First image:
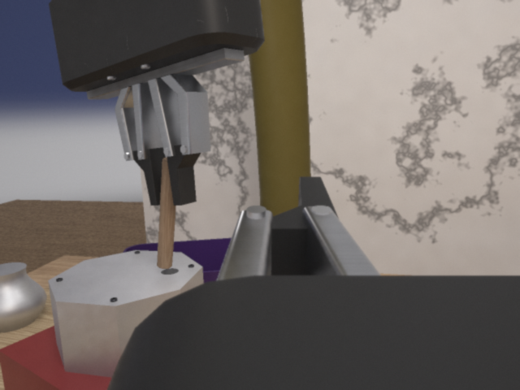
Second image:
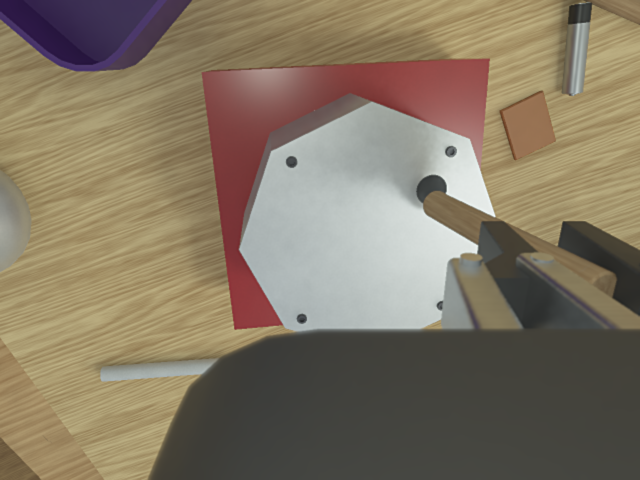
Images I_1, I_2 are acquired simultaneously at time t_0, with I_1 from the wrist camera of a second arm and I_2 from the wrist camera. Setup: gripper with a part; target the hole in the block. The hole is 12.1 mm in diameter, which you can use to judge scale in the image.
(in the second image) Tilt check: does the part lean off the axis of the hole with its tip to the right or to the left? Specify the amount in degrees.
11.1° left
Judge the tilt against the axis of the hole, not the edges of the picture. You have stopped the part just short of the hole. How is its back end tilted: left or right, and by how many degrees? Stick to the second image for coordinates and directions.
Right, 11.1°
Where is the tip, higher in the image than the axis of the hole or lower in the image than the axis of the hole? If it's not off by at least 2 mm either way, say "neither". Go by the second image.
lower
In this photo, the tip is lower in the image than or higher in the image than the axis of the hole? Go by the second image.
lower
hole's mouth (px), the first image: (169, 271)
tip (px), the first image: (164, 265)
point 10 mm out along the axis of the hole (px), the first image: (168, 257)
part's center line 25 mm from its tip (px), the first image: (166, 232)
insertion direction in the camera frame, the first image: [0.04, 0.98, 0.19]
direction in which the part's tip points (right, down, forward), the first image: [-0.12, 0.94, 0.31]
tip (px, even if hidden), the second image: (434, 203)
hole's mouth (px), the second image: (431, 190)
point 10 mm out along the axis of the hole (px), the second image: (440, 197)
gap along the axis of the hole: 5 mm
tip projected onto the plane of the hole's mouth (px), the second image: (429, 200)
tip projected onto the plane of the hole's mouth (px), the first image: (165, 273)
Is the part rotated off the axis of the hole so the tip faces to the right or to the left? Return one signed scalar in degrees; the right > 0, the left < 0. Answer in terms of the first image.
-7.0
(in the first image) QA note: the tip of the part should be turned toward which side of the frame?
Right
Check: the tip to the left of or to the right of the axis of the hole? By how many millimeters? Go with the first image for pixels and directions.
3 mm left
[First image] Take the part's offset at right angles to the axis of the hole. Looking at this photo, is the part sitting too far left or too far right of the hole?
It's sitting too far left.
